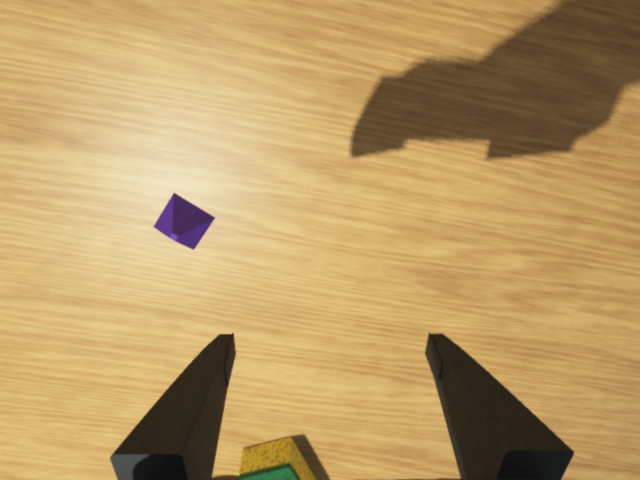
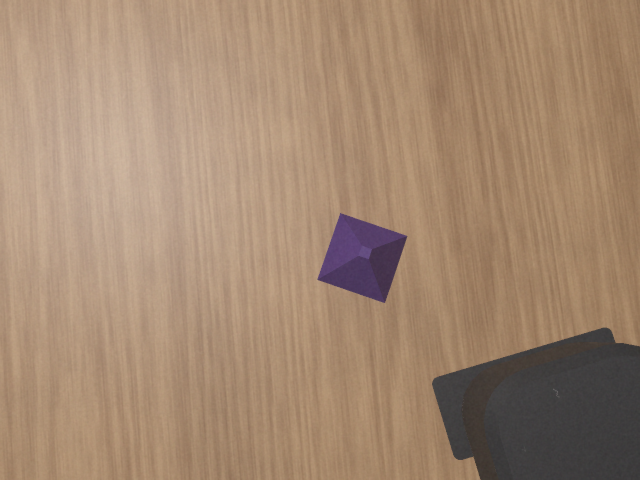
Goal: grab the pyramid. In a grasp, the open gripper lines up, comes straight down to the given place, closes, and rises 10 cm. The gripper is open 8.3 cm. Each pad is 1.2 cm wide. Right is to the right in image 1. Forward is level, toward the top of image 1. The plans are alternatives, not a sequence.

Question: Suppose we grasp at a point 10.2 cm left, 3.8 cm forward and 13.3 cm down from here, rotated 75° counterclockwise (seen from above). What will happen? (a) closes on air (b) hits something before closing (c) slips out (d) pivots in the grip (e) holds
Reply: b

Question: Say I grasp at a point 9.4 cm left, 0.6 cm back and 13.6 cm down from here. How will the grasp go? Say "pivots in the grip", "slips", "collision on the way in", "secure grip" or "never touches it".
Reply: slips

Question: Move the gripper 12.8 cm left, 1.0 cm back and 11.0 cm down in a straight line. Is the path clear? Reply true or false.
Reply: true

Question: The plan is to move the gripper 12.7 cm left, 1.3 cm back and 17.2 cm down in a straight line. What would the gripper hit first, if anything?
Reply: The table

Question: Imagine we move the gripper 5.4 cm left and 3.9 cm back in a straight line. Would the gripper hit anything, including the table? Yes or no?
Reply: No
